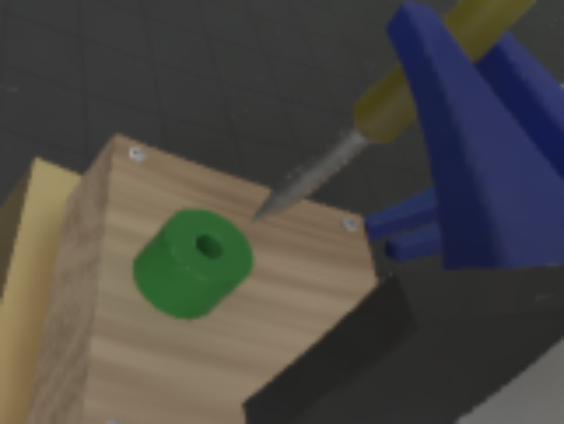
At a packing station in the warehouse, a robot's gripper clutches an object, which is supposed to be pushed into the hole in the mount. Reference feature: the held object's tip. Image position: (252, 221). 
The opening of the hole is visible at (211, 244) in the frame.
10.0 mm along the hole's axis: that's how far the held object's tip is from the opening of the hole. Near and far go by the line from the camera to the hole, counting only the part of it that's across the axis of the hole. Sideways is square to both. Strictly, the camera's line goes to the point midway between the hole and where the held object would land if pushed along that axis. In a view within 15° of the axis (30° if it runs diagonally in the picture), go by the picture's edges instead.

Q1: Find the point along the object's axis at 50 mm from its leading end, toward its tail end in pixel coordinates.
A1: (452, 46)
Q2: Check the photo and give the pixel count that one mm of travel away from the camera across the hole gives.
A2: 3.3
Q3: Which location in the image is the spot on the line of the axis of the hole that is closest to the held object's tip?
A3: (239, 215)
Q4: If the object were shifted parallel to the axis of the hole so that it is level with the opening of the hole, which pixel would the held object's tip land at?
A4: (224, 250)
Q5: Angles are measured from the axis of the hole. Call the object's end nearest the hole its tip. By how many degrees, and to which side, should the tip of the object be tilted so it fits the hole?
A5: 8.7° to the right
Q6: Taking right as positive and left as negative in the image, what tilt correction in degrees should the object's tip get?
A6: 8.7°
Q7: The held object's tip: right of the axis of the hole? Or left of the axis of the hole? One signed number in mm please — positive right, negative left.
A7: 2.7
